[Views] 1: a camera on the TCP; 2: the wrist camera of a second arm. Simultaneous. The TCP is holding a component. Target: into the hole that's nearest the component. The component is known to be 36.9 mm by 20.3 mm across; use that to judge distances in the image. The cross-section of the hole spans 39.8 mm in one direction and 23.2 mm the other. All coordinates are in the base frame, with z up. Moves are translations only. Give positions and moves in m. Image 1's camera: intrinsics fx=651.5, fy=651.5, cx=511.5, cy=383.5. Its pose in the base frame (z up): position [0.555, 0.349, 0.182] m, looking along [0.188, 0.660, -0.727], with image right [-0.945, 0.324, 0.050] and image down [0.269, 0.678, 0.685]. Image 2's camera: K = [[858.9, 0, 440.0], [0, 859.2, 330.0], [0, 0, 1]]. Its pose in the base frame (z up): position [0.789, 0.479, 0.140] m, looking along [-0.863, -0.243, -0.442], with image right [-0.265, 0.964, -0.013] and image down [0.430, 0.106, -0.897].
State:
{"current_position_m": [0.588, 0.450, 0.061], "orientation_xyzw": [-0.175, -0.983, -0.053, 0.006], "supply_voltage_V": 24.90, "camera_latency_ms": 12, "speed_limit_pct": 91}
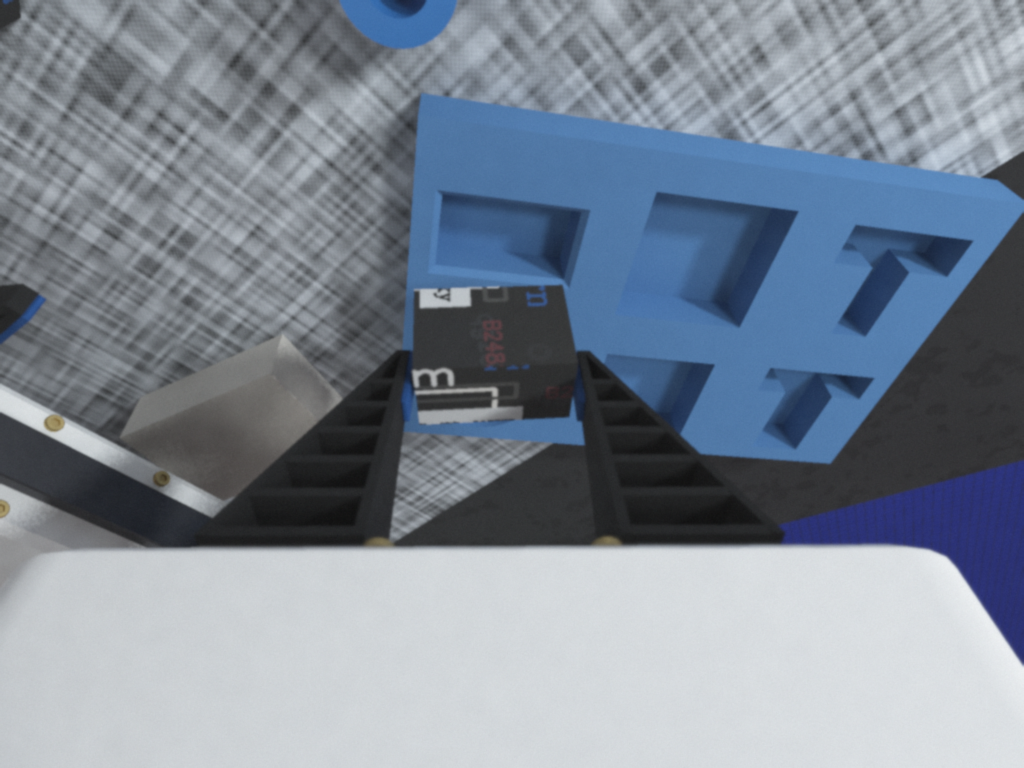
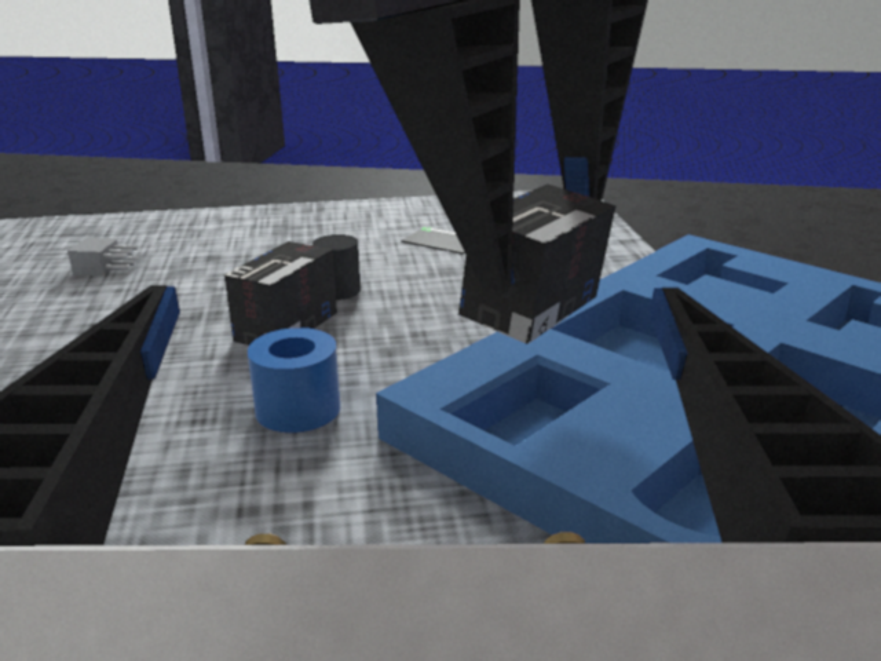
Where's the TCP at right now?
[0.588, 0.450, 0.061]

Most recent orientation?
[-0.175, -0.983, -0.053, 0.006]
